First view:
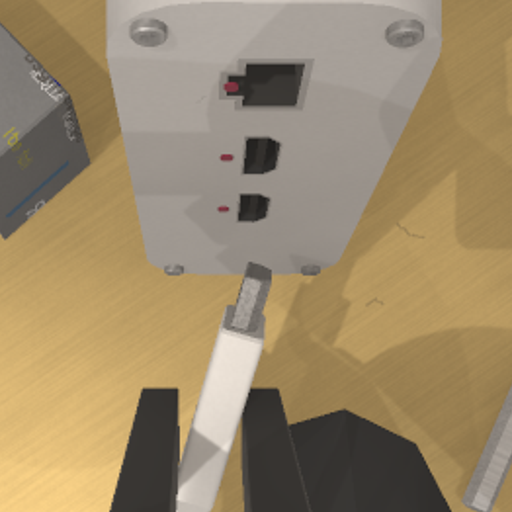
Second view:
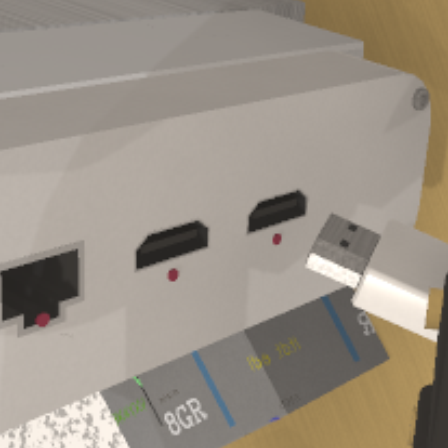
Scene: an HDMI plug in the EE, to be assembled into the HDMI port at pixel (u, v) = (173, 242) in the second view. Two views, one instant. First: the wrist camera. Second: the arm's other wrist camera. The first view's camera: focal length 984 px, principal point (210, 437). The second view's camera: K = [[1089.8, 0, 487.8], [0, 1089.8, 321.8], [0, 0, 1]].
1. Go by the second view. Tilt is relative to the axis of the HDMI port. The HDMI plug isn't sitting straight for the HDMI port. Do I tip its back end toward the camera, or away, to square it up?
Toward
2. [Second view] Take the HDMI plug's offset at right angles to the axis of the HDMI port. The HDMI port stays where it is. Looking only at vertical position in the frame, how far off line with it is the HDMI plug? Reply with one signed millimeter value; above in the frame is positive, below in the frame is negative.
+9.9 mm
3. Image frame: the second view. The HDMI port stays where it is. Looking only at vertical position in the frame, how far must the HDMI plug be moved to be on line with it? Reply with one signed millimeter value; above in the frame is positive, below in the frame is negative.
-9.9 mm
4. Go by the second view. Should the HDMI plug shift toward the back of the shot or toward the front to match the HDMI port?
Toward the front
